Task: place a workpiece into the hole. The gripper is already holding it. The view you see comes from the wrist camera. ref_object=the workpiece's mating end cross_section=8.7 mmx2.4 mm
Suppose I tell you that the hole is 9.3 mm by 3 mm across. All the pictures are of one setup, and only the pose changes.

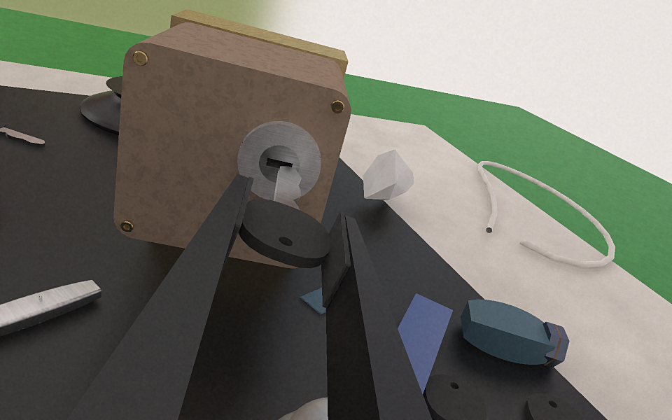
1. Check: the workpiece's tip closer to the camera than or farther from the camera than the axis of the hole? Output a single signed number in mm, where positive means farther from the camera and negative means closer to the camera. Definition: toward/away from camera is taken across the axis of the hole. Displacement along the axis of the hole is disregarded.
+2
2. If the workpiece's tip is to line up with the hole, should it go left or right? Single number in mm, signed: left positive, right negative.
+4
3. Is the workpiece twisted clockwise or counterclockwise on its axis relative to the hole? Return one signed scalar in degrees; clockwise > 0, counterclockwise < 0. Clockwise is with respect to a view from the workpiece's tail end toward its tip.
+9.7

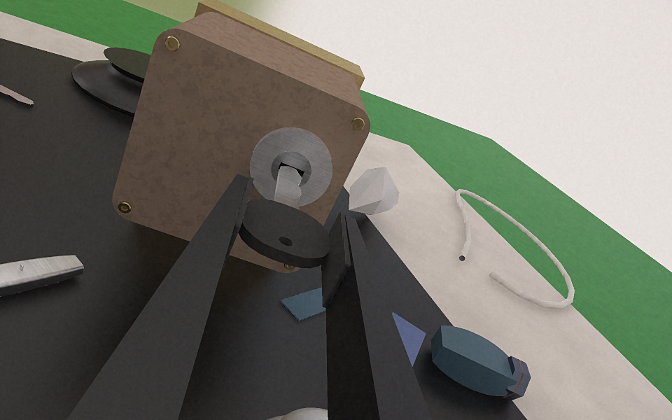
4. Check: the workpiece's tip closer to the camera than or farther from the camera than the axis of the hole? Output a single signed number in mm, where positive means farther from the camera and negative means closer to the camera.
0
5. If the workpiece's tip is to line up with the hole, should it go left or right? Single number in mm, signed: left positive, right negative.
0
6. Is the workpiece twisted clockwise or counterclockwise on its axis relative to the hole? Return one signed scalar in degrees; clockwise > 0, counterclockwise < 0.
0.0

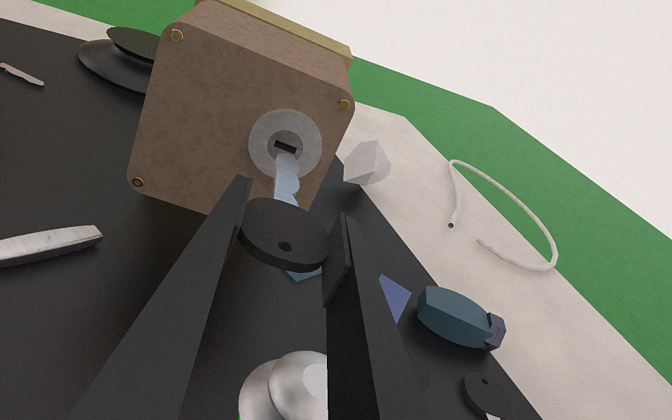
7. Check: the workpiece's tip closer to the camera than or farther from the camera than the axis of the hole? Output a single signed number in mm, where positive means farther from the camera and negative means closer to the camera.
-7
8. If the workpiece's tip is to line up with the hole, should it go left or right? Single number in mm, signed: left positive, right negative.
+2
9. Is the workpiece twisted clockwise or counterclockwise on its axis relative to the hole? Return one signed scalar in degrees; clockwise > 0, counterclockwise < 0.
+0.8

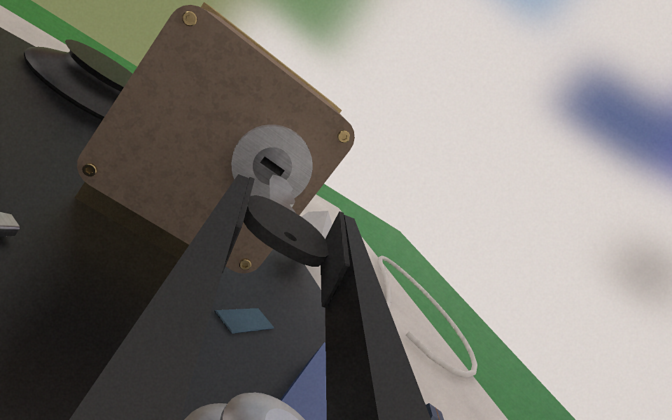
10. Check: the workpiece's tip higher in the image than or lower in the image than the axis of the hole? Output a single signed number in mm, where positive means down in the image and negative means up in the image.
+4
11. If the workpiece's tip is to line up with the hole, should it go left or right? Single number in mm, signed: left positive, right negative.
+3
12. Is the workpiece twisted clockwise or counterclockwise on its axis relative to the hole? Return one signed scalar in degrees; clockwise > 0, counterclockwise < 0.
-4.1

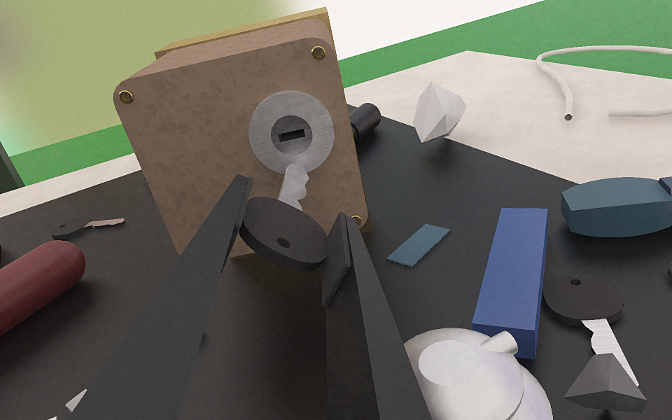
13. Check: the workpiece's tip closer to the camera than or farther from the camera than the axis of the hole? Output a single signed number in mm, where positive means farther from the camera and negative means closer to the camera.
+12
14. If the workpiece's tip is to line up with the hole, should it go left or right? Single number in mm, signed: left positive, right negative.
+4
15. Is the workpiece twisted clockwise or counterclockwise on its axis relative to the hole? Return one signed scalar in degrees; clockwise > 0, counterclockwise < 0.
+40.9

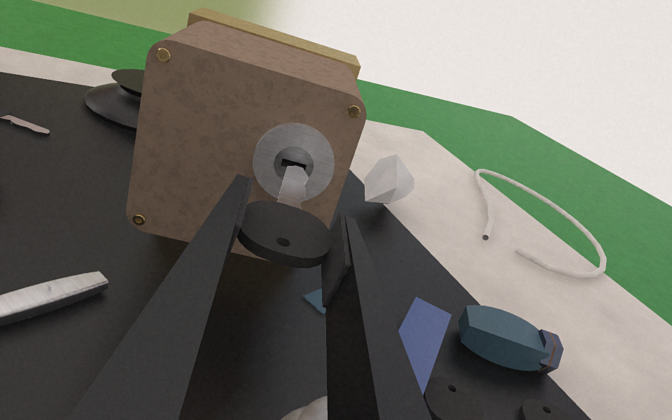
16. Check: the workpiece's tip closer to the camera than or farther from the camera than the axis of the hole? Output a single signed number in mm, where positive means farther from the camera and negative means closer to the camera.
0
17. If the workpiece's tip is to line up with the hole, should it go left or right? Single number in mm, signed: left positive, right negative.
+2
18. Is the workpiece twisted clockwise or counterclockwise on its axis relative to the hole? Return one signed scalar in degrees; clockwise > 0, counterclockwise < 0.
+2.2
